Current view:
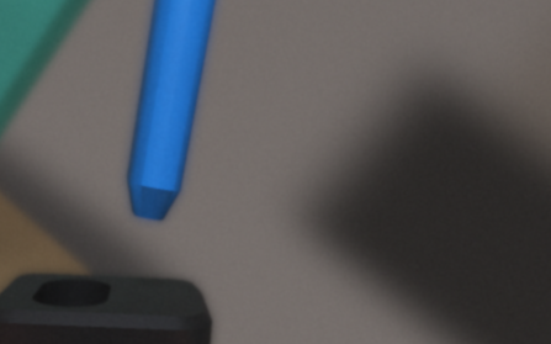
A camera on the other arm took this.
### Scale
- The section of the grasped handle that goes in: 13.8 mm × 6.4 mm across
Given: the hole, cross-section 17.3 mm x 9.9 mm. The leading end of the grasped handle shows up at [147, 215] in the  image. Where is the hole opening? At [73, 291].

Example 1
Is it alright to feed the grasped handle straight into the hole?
No. Swing the grasped handle's tail end 7 deg left, pivoting on its leading end. Roll it 5 deg clockwise, as seen from its tail end. Move the grasped handle 9.4 mm left and 3.3 mm away from the camera. Then guide it straight in.
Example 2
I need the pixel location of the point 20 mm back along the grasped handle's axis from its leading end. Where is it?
[175, 46]
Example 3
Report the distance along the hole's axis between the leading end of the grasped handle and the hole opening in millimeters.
10.9 mm
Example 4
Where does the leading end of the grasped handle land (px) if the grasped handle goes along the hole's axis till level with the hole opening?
[143, 299]
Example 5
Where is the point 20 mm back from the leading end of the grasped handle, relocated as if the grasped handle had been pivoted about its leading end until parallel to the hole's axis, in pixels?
[154, 43]
